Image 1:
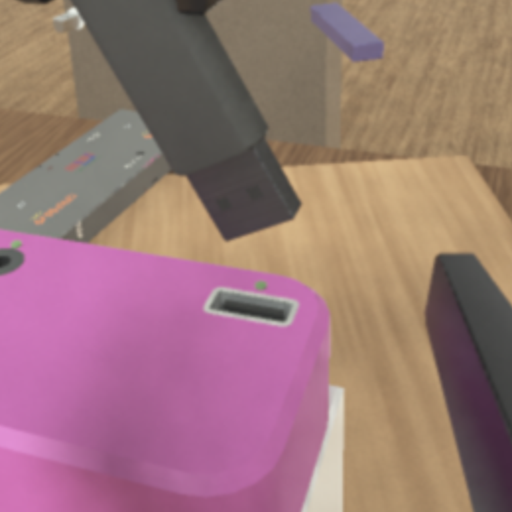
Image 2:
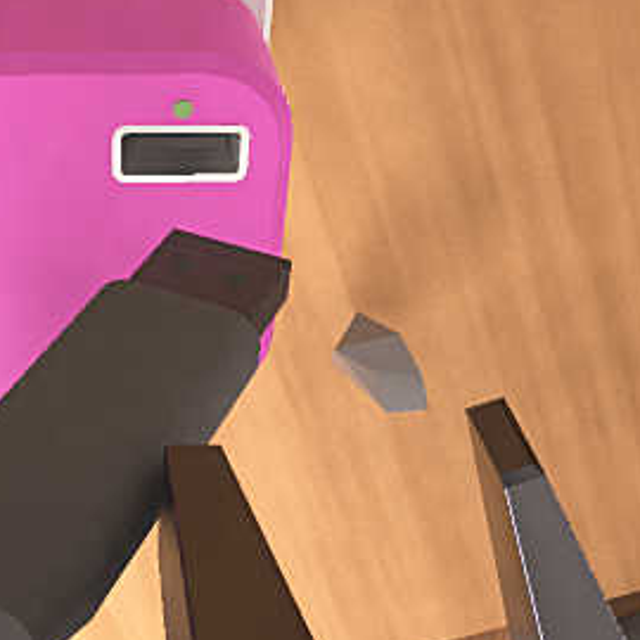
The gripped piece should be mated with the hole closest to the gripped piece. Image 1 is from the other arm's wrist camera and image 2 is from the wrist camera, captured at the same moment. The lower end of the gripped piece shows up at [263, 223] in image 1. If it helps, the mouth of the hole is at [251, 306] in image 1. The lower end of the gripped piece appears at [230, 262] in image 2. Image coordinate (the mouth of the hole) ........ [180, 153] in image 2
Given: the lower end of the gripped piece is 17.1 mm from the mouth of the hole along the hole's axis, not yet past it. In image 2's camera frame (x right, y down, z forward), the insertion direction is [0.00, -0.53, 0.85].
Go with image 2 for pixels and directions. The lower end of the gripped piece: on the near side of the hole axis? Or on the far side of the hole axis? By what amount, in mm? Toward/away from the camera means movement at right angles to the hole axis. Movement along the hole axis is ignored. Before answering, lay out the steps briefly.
Image 2: tip at [230, 262], hole at [180, 153]
Image 1: tip at [263, 223], hole at [251, 306]
Let g be the gap along the axis, d the offset away from image 2's camera, and s the offset to the right in image 2
s ≈ 2.7 mm
In image 2 it looks 11.0 mm out along the axis: 0.48 g + 0.88 d - 0.02 s = 11.0
In image 1 it looks 11.5 mm out along the axis: 0.79 g - 0.61 d - 0.06 s = 11.5
Solving: g = 17.2 mm, d = 3.2 mm
Answer: 3.2 mm to the far side

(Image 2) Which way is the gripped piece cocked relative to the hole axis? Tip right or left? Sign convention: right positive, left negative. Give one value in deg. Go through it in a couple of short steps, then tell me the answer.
Tip at [230, 262]
30 mm back along its center line: [86, 445]
If it were straight, that would be at [278, 479]
The difference has a component of 181.9 px left
At about 13.15 px/mm, that's 181.9 / 13.15 = 13.8 mm
Its rear end leans asin(13.8 / 30) = 27° that way, so its tip points right
Answer: 27

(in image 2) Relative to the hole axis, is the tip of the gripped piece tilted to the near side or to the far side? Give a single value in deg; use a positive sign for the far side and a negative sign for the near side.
8

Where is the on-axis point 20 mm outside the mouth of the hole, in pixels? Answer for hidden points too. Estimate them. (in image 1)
[246, 195]

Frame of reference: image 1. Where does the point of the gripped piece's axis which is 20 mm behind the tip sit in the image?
[194, 105]

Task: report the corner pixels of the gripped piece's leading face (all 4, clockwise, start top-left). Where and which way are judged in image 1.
[235, 227], [303, 203], [294, 220], [224, 243]

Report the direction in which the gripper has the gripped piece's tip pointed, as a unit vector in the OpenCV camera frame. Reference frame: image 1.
[0.49, 0.85, 0.21]

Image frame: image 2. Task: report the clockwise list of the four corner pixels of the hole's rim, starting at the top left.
[121, 133], [241, 132], [238, 174], [120, 175]

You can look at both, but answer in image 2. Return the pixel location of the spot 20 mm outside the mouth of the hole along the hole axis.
[199, 256]

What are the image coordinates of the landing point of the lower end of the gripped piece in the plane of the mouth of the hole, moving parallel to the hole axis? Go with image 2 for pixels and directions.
[210, 174]

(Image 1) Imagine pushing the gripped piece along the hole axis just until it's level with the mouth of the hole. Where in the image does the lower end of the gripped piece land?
[267, 320]
